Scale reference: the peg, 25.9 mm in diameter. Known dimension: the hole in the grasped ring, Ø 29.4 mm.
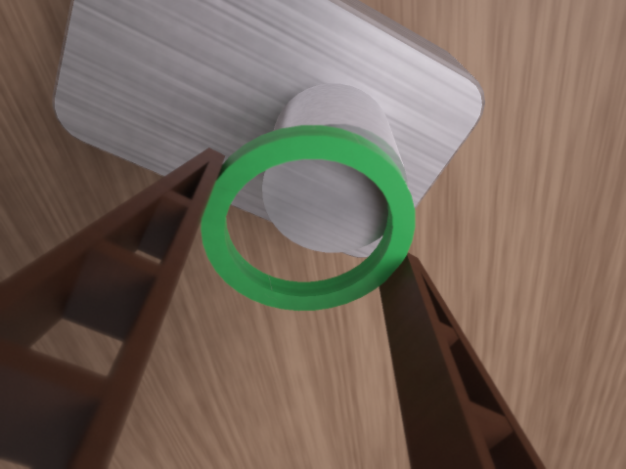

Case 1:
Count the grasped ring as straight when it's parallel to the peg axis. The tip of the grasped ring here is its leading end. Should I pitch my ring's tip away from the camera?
Yes.
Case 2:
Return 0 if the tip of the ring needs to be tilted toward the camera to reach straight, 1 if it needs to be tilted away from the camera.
1
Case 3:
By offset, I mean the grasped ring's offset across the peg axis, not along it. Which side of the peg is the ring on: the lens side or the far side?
the far side
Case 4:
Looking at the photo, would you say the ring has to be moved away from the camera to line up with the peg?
No
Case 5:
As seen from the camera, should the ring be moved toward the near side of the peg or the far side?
near
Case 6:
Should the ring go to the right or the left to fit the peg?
It should go to the right.
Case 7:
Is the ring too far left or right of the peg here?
left
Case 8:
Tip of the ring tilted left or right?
Left
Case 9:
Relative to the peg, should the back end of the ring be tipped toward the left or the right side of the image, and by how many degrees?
Toward the left side, 4 degrees
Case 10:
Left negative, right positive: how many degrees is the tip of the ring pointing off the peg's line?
-4°
